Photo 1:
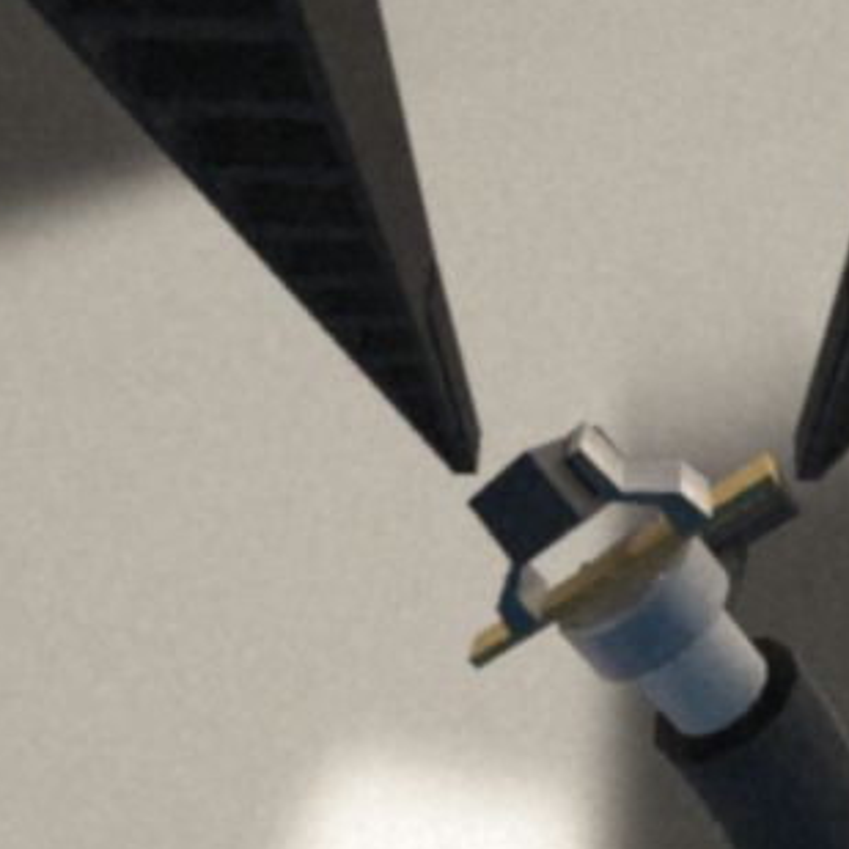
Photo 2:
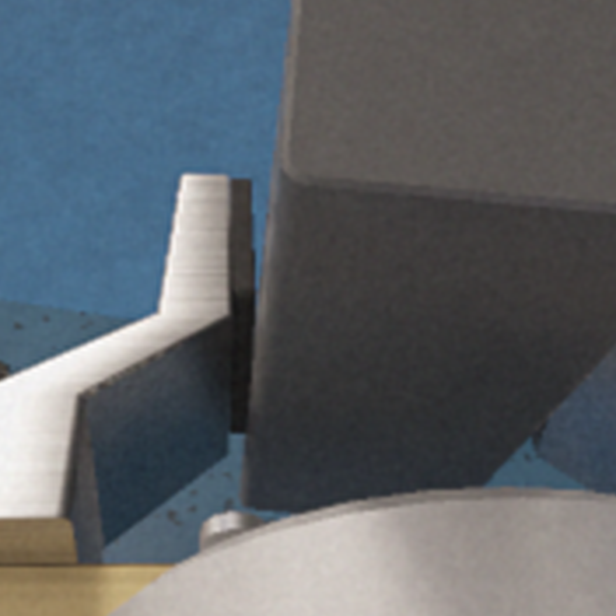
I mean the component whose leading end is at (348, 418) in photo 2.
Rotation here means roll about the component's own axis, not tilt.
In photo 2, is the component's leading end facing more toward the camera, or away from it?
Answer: away
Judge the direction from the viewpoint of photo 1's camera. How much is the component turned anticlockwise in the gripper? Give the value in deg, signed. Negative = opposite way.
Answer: 6
